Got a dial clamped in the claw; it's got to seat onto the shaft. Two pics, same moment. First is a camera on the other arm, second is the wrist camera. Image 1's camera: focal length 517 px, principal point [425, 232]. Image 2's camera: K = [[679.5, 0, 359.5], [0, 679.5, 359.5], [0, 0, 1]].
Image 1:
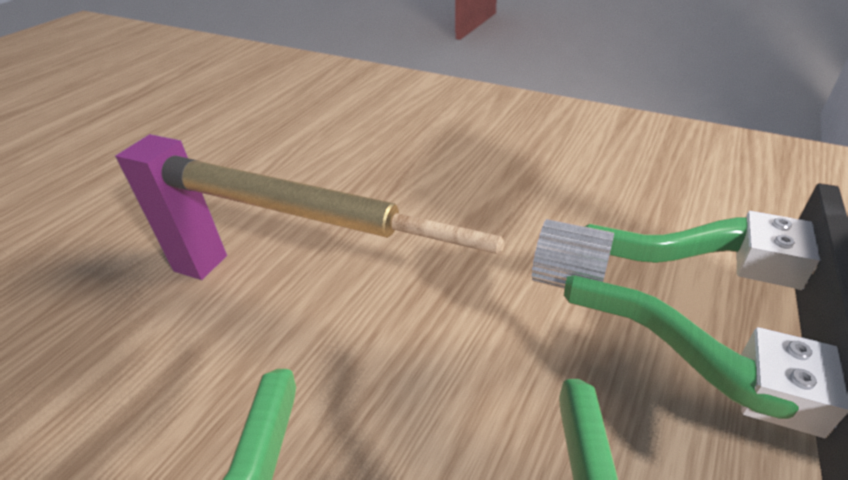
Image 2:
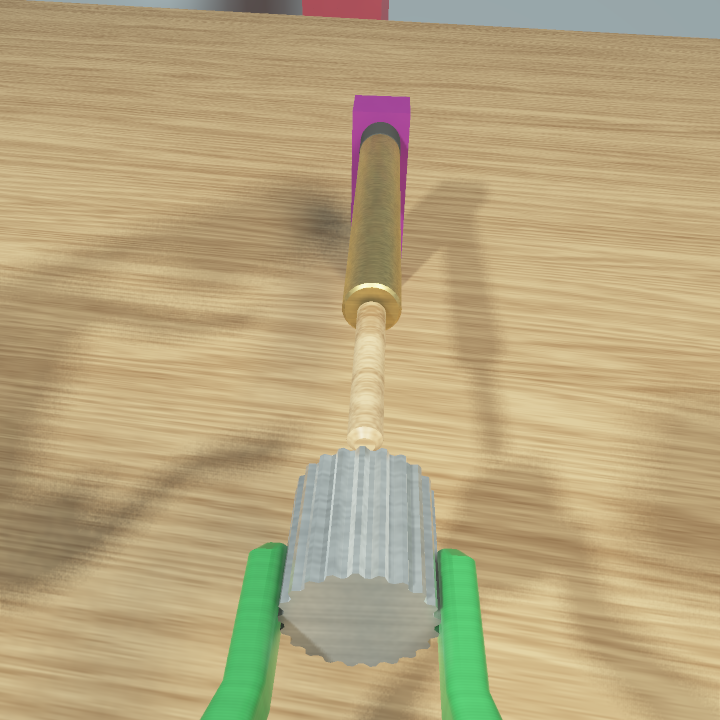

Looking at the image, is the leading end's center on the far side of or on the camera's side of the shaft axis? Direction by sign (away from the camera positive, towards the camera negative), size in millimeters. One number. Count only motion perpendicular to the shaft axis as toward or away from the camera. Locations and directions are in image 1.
-0.7
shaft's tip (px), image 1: [502, 246]
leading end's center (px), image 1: [539, 250]
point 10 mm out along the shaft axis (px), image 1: [534, 253]
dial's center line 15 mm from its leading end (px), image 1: [590, 261]
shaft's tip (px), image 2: [364, 445]
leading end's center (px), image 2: [364, 495]
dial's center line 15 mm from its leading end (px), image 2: [360, 590]
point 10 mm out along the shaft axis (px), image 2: [362, 495]
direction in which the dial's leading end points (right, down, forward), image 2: [0.04, -0.60, 0.80]
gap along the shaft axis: 11.2 mm
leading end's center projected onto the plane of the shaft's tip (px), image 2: [367, 439]
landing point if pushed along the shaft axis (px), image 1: [503, 241]
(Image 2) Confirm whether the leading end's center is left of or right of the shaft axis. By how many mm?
right, 0.4 mm
